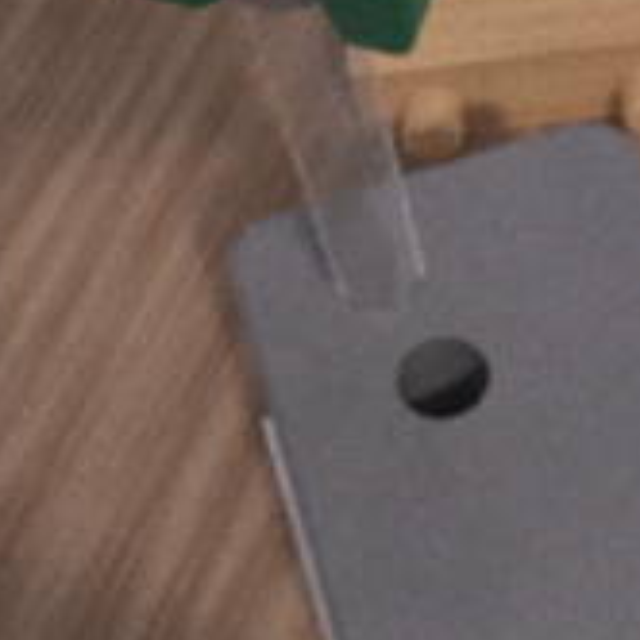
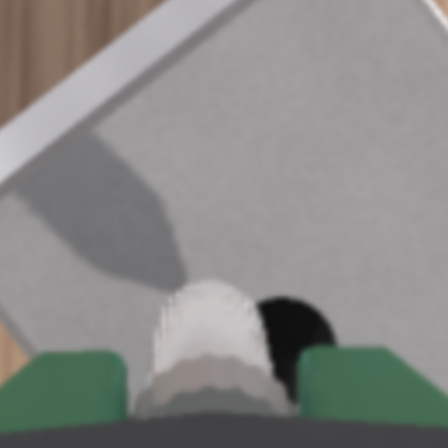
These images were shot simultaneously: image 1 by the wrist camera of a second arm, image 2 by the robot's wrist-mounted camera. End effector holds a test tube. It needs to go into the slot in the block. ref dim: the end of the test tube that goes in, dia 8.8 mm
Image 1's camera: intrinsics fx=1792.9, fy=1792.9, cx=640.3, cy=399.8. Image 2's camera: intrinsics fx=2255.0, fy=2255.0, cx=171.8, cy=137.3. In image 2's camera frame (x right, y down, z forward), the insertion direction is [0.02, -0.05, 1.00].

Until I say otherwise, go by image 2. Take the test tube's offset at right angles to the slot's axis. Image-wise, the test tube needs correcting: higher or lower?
Lower
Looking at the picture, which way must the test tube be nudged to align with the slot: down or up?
Down
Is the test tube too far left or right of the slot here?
left
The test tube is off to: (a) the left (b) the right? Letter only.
a
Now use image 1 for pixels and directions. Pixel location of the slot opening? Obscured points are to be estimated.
(442, 377)
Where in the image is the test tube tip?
(391, 313)
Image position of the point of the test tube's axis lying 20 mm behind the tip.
(360, 207)
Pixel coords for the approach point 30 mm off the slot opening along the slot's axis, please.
(402, 219)
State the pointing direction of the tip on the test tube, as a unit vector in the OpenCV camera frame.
[0.02, 0.45, 0.89]
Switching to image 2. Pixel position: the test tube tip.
(209, 320)
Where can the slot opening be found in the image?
(282, 352)
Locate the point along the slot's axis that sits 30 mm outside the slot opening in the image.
(295, 408)
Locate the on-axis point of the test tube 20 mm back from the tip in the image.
(210, 355)
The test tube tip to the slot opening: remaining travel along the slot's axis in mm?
4.5 mm
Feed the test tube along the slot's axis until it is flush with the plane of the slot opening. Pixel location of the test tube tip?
(208, 314)
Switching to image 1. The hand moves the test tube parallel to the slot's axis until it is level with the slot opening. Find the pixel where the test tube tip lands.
(397, 335)
